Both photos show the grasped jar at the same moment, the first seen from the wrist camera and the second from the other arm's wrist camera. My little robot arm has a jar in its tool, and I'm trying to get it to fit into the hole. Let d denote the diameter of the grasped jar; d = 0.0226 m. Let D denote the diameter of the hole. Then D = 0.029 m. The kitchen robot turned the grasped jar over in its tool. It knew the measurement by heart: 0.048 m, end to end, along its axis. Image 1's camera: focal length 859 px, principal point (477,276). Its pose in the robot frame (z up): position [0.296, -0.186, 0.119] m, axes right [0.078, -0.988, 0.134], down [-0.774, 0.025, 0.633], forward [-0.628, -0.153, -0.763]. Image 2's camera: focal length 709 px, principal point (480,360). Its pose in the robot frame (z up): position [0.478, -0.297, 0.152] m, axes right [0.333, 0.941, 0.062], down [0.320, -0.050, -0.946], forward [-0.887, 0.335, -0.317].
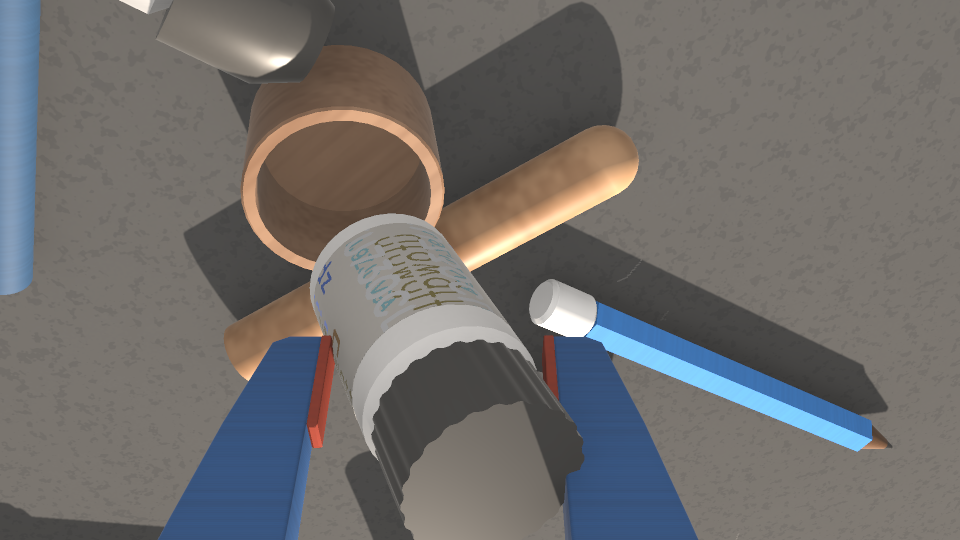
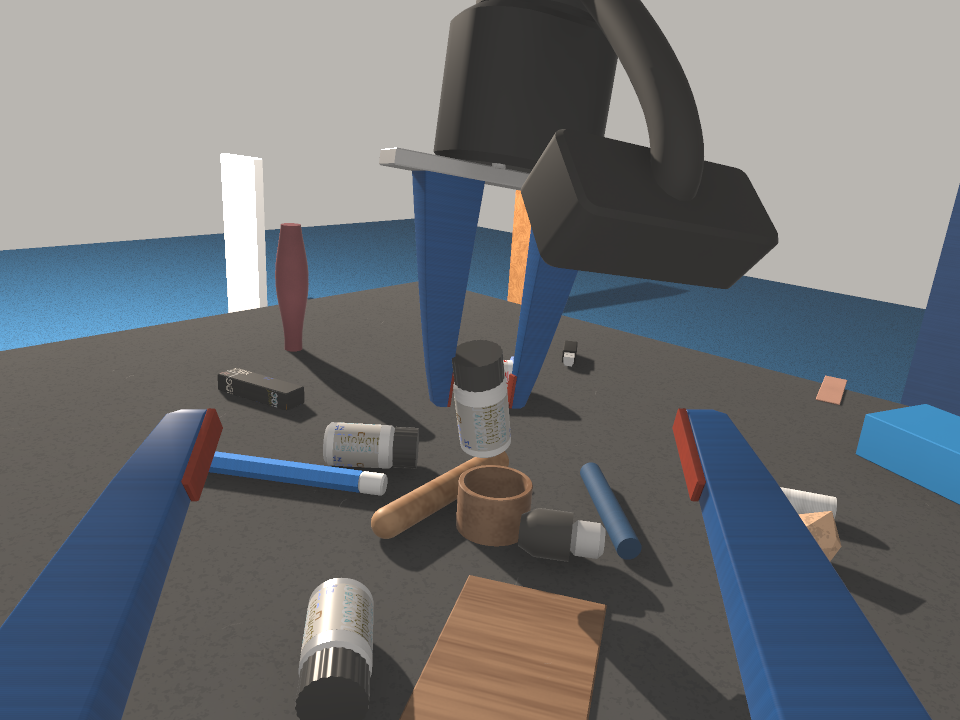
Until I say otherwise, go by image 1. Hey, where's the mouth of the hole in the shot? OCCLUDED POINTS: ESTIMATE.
(344,197)

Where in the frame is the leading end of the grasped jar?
(380,275)

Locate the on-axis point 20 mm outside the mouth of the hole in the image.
(346,273)

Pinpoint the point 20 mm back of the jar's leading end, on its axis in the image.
(419,345)

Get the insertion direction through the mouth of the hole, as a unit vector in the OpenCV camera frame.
[-0.13, -0.63, 0.76]

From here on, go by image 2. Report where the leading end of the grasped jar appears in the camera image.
(485,444)

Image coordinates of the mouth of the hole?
(495,481)

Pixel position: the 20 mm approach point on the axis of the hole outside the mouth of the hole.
(498,441)

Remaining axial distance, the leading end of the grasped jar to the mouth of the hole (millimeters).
18 mm

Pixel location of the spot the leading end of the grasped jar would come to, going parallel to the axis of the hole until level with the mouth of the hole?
(483,480)

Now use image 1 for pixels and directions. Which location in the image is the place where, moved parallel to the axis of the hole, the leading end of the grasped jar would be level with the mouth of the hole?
(375,207)

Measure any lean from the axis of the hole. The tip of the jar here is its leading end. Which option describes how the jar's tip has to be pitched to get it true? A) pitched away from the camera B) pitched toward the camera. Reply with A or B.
B

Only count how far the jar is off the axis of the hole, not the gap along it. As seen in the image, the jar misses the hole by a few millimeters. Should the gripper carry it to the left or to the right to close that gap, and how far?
To the left, 5 mm

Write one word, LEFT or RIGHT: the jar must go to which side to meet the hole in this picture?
LEFT

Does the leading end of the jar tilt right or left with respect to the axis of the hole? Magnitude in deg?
13° left

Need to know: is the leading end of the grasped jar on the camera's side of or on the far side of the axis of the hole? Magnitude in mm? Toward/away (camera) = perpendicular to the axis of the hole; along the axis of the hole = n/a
2 mm to the far side

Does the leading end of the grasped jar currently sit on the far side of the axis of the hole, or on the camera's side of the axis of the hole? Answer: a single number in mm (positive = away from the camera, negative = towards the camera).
+2
